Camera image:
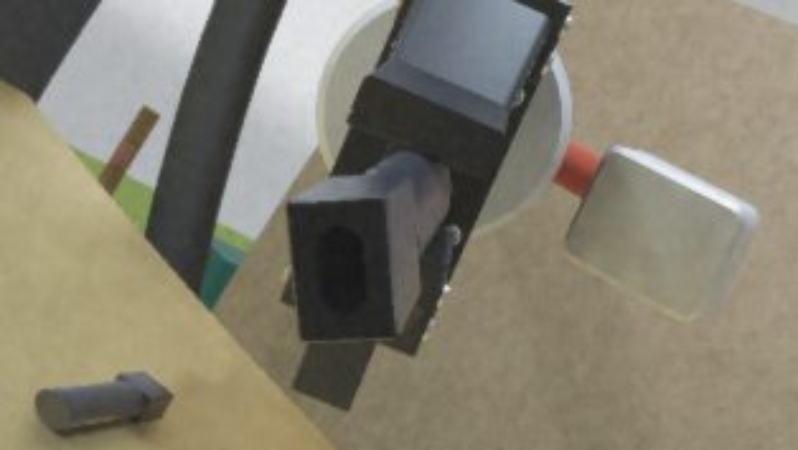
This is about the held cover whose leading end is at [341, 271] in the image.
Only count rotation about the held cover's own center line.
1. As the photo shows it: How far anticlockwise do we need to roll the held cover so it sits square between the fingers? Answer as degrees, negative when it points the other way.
-27
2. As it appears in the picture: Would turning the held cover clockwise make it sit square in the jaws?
yes
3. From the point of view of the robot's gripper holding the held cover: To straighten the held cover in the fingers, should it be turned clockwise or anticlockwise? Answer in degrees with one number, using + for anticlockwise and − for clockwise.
+27
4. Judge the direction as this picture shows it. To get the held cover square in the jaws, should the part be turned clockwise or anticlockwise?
clockwise
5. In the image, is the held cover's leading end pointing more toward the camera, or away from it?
toward
